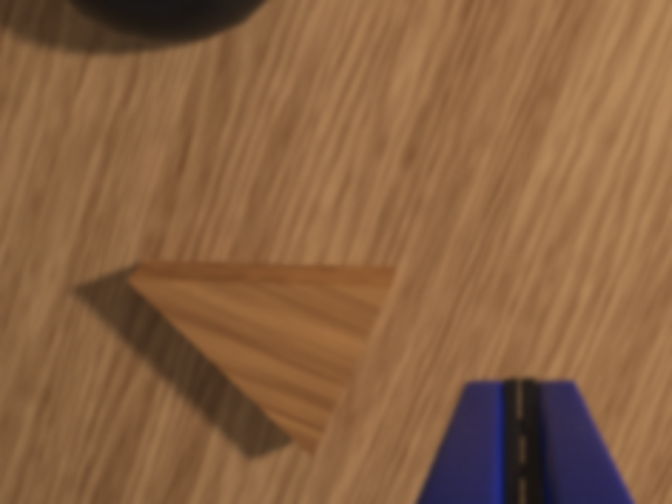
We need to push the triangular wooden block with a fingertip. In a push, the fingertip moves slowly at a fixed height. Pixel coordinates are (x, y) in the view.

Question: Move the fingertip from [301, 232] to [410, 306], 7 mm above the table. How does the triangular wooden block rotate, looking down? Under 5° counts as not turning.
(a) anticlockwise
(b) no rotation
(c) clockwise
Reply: c
